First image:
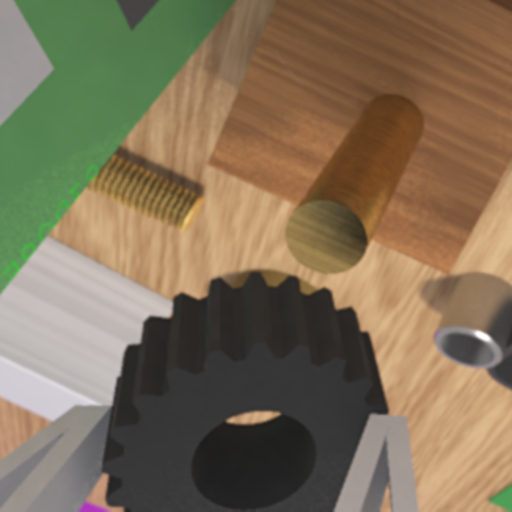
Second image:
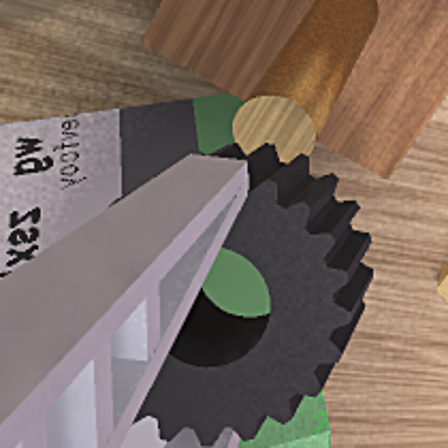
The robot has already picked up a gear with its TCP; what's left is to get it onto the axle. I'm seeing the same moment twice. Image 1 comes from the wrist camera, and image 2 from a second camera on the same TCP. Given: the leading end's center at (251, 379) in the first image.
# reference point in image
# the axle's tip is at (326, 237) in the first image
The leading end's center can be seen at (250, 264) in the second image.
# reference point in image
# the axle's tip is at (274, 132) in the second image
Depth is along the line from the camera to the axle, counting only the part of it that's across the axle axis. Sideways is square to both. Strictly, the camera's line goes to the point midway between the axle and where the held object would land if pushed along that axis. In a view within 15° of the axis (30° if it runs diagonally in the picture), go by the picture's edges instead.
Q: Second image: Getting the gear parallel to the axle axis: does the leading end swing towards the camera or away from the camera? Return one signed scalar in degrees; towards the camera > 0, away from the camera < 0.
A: 18.6
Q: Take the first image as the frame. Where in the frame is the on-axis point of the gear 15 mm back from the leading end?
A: (254, 453)
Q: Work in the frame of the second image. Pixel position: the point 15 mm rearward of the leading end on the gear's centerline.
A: (213, 302)
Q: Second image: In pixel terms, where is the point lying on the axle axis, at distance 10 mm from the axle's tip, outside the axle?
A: (254, 165)
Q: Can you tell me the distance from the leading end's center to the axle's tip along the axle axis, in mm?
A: 29.9 mm
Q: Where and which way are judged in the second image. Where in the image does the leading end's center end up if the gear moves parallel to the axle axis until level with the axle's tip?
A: (309, 149)
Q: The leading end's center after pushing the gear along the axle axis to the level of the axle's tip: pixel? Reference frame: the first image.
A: (314, 268)
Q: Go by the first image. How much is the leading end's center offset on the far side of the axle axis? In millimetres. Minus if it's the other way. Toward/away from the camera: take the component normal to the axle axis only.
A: 6.0
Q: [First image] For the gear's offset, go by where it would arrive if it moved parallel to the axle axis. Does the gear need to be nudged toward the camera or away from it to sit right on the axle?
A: Toward it
